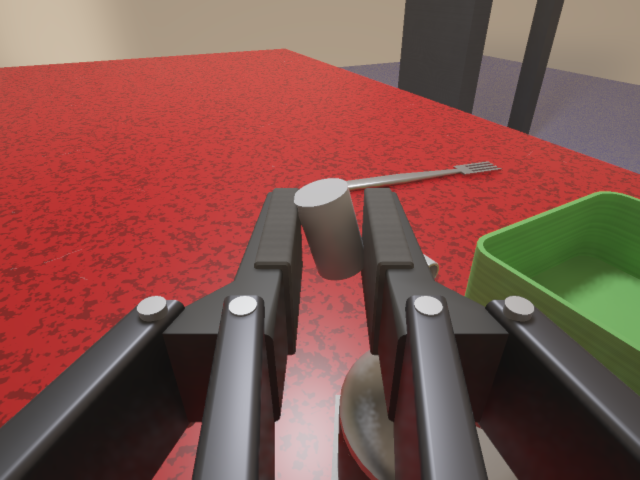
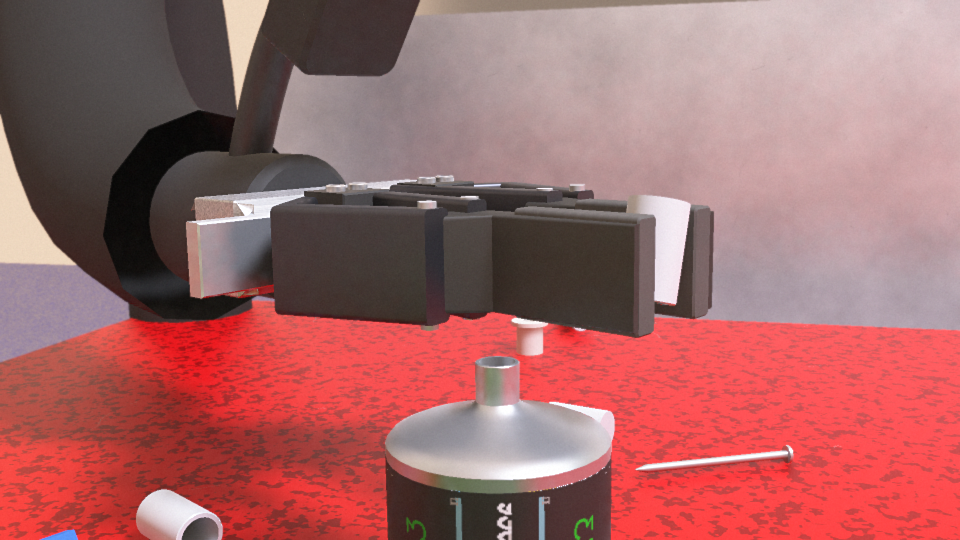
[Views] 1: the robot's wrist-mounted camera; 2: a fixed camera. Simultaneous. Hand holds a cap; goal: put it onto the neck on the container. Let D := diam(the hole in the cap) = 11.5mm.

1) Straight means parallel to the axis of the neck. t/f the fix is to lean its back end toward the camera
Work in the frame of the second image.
true
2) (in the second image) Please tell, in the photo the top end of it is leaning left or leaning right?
right
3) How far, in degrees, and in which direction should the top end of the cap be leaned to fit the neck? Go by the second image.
8.5° to the left
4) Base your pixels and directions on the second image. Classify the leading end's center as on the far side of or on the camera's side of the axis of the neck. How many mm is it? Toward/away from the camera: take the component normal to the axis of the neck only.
far side, 6.7 mm
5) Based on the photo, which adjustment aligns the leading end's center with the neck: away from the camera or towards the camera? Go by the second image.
towards
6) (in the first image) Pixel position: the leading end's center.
(342, 264)
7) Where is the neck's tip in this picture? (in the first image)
(444, 361)
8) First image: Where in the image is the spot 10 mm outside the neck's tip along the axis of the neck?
(451, 332)
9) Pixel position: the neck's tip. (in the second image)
(497, 361)
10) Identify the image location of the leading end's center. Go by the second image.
(644, 301)
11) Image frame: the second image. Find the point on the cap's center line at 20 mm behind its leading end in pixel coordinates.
(657, 216)
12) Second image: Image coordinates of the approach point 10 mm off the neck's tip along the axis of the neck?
(496, 319)
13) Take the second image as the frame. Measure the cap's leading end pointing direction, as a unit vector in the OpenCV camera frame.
[-0.15, 0.99, -0.04]
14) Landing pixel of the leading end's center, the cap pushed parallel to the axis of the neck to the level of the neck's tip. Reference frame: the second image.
(643, 355)
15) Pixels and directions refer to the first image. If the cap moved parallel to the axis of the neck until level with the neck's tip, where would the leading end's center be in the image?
(341, 299)
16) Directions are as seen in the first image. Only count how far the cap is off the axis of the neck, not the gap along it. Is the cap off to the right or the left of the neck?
It's off to the left.
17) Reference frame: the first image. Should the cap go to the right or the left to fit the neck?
It should go to the right.
